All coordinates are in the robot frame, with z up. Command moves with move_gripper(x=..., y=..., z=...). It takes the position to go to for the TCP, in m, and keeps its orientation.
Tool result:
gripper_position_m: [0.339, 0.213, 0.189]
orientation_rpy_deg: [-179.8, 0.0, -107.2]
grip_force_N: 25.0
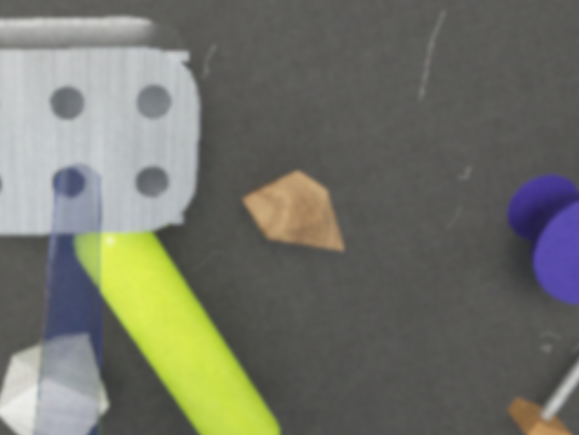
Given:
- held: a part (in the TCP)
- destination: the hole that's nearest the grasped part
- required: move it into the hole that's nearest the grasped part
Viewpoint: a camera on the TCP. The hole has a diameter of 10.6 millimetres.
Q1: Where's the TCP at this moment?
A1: [0.339, 0.213, 0.189]
